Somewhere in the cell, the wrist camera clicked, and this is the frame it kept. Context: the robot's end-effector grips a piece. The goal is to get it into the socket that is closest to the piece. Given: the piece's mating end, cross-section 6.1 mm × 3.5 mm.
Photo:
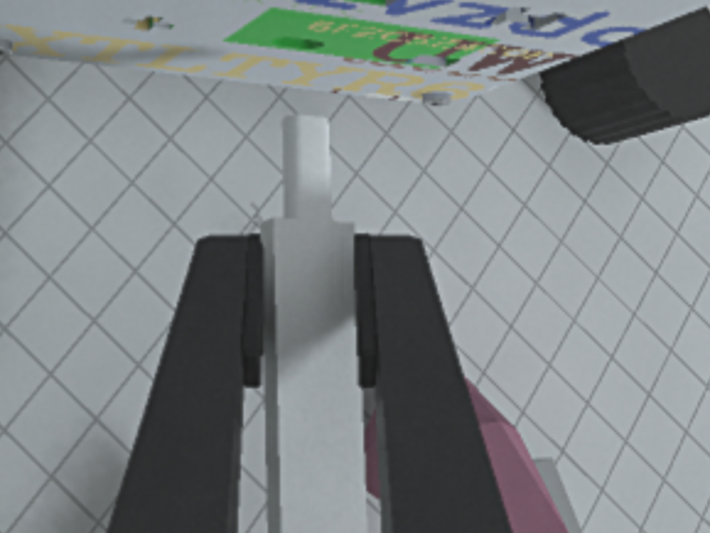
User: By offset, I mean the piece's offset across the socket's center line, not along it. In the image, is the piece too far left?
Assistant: No
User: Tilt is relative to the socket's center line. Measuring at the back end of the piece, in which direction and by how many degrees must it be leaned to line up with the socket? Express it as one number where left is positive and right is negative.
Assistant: +2.5°
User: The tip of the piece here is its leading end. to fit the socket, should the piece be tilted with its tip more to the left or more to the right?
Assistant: right
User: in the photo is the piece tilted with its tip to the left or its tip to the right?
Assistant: left
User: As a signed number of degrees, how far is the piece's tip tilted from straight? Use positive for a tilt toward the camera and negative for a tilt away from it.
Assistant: -2.6°
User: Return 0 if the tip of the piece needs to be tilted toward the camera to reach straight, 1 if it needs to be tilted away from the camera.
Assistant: 0
